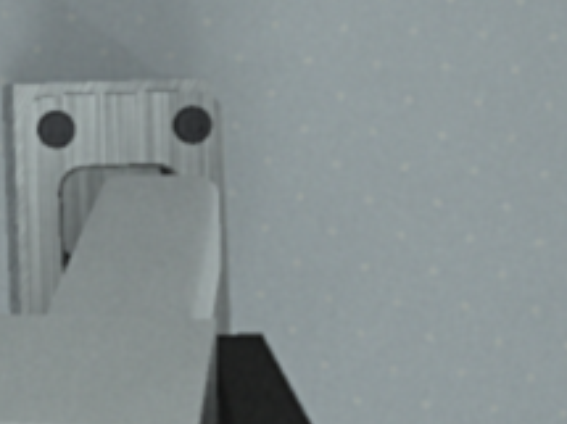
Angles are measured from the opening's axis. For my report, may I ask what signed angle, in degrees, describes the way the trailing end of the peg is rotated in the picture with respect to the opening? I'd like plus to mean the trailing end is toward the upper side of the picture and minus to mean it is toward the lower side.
-15.5°
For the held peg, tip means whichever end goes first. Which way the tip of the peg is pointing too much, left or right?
It points too much to the right.
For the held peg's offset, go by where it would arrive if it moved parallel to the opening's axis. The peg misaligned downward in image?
No
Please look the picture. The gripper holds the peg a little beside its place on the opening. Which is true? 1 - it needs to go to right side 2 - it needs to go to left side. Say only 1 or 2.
2
